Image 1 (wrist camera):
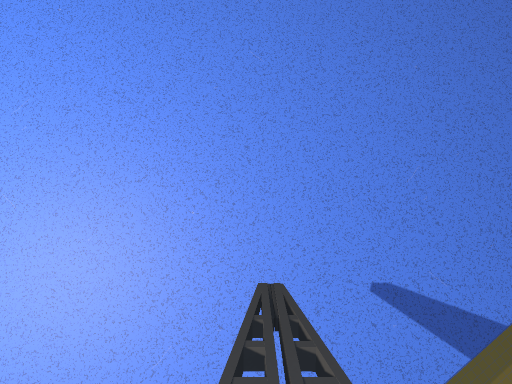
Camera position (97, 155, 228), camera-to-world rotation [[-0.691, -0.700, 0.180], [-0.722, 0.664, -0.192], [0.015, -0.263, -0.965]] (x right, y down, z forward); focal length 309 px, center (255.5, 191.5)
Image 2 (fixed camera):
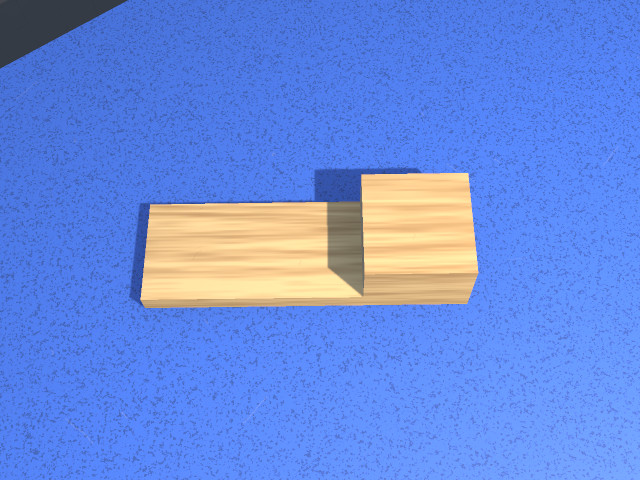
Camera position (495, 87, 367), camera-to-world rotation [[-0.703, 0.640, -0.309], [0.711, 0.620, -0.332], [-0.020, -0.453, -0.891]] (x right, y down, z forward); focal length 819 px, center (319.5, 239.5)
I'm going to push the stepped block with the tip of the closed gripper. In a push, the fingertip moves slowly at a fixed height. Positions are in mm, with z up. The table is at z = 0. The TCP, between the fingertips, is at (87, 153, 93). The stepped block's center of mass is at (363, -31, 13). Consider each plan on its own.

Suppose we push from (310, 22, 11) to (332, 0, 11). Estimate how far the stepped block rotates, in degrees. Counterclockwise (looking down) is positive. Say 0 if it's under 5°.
0

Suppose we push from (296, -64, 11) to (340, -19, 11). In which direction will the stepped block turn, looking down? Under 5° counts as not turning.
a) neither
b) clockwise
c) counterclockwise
b

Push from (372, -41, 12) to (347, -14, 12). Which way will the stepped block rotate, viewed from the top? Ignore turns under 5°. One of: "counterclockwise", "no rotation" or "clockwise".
no rotation

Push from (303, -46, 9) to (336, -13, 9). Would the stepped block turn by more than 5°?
Yes

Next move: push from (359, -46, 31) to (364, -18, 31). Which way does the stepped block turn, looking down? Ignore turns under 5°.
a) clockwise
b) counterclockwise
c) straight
c
